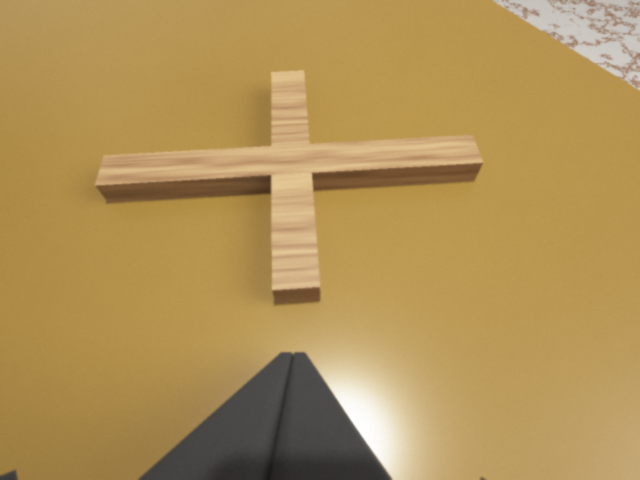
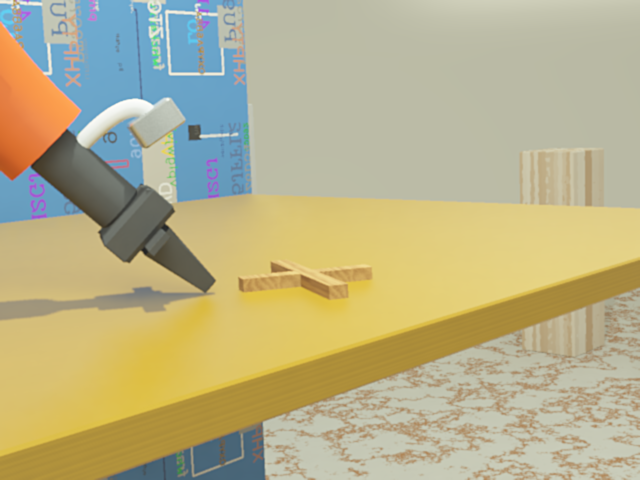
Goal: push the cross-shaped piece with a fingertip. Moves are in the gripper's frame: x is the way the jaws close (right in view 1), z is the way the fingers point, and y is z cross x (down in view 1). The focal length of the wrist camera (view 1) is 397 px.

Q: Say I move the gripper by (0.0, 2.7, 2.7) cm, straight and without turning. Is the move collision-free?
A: No.

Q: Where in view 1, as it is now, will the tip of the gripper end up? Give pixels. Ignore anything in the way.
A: (300, 395)

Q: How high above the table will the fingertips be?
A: -3.2 cm
